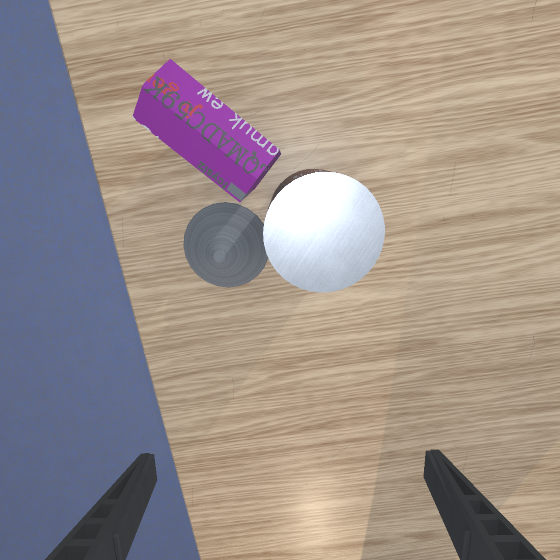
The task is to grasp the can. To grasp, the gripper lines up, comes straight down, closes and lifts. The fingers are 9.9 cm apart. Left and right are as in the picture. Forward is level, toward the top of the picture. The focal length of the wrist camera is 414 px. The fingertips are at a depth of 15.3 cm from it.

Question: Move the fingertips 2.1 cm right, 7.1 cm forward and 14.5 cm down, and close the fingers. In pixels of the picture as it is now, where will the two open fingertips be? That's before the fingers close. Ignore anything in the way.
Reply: (244, 220) and (395, 217)

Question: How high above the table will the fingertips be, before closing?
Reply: 8.7 cm

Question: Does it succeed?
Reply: Yes

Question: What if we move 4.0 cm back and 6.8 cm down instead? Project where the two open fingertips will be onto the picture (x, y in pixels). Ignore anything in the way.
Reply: (198, 440) and (377, 438)

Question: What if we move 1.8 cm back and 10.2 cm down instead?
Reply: (207, 374) and (367, 372)

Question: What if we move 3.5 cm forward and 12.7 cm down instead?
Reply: (210, 280) and (364, 277)

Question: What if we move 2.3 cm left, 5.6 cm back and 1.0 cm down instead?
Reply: (119, 558) and (349, 556)
